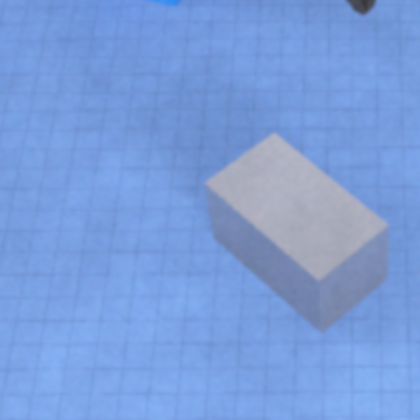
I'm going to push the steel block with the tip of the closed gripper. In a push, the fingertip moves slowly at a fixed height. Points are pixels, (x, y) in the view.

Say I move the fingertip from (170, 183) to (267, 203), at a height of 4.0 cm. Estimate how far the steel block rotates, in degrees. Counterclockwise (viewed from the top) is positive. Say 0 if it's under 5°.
0
